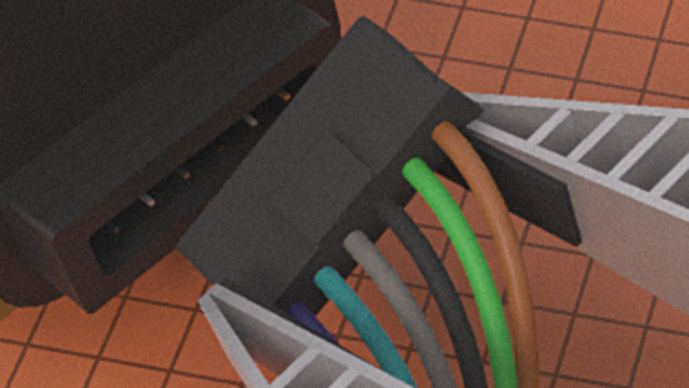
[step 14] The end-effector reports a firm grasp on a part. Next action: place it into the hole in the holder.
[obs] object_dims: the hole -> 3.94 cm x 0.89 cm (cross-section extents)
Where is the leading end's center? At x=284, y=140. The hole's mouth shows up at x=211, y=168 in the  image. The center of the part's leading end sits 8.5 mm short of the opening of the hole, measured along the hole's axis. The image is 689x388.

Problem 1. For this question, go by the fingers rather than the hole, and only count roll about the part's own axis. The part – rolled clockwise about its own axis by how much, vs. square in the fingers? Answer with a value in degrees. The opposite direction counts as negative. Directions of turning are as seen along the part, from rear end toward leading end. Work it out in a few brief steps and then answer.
Across its leading end, its midline runs from x=192, y=254 to x=377, y=24
Square in the fingers, that would run from x=159, y=221 to x=403, y=63
So it's rolled about 29° counterclockwise
So: -29

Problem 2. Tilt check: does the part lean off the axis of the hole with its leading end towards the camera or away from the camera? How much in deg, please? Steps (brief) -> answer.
If it were straight, the part would be seen about 55° from end-on
It's seen about 53° from end-on
Its rear end leans 55 - 53 = 2° towards the camera, so its leading end points away from the camera
So: Away, 2 degrees

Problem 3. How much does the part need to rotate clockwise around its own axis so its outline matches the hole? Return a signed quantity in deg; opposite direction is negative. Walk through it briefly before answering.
Across its leading end, its midline runs from x=192, y=254 to x=377, y=24
Matched to the hole, that would run from x=159, y=221 to x=403, y=63
So it's rolled about 29° counterclockwise
So: 29

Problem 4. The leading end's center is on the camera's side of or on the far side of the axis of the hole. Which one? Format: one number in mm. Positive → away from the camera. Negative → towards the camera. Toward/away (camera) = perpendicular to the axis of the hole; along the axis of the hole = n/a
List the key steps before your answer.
Leading end at x=284, y=140, hole at x=211, y=168
Gap along the axis ≈ 8.5 mm
Pushed straight in, it lands at x=240, y=107
Its miss has a component of 14.7 px towards the camera
Scale that way ≈ 4.63 px/mm
Offset = 14.7 / 4.63 = 3.2 mm
So: -3.2

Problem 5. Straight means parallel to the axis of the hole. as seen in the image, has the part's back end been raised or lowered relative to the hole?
it's been lowered.
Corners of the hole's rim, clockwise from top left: x=86, y=238, x=314, y=61, x=326, y=104, x=105, y=278
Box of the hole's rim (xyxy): [86, 61, 326, 278]
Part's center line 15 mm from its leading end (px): x=353, y=208
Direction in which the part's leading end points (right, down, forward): [-0.68, -0.63, 0.37]
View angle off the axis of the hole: 54 degrees
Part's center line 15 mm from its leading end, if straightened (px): x=363, y=200
